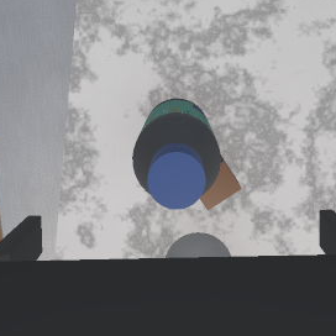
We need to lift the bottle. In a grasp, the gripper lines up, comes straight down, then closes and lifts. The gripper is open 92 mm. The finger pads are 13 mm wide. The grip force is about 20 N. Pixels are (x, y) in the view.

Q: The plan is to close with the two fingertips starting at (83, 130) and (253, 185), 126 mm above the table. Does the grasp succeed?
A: Yes.
